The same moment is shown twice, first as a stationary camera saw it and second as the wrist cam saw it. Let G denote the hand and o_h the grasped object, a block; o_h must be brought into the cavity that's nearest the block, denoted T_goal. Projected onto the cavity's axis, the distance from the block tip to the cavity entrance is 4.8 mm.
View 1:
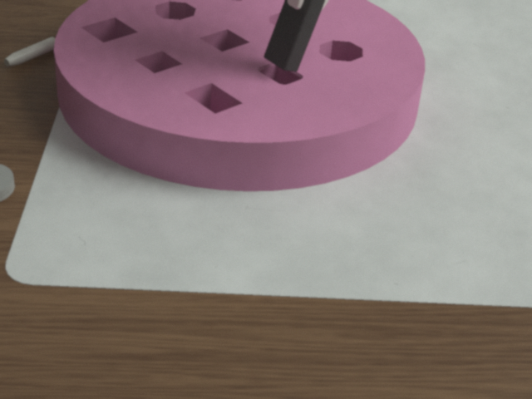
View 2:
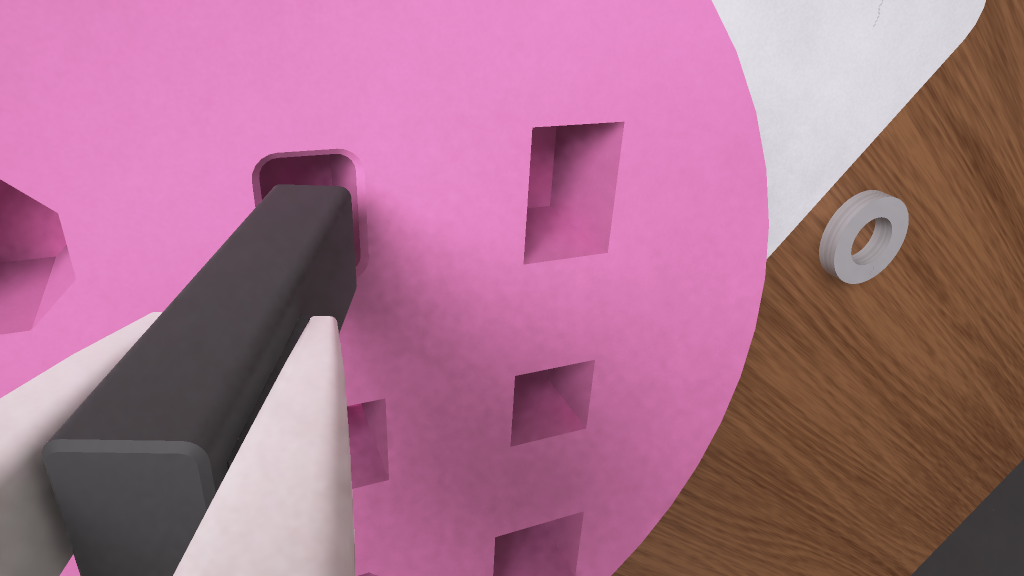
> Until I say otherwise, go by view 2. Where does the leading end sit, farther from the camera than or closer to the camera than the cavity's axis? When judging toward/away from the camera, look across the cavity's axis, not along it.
Farther
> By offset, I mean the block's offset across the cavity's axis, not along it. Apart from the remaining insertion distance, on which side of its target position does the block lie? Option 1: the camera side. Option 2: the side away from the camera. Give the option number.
2
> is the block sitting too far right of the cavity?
no
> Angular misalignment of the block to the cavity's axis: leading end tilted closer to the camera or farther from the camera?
Farther
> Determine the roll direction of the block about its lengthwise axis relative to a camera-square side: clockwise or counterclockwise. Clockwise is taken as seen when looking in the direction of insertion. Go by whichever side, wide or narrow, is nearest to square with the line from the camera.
Counterclockwise
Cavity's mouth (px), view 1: (280,73)
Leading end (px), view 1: (280,64)
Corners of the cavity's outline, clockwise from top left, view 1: (257,69), (277,62), (303,77), (283,84)
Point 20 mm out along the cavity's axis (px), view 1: (282,42)
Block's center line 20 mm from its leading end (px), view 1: (292,32)
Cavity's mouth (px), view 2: (313,221)
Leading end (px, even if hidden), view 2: (316,240)
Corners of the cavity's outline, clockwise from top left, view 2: (257,161), (356,154), (362,273), (273,285)
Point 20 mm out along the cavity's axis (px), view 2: (335,271)
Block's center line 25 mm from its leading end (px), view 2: (275,310)
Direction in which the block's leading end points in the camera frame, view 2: [-0.03, -0.44, 0.90]
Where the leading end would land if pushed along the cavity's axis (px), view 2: (311,229)
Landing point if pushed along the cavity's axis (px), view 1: (279,72)
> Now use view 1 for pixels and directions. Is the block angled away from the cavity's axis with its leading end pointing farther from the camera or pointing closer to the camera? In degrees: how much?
14 degrees closer
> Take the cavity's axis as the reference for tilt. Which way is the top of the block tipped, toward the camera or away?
away
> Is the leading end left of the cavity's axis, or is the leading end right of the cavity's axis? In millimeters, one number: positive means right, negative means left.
-0.6
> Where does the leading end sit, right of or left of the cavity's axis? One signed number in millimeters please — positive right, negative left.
-0.6
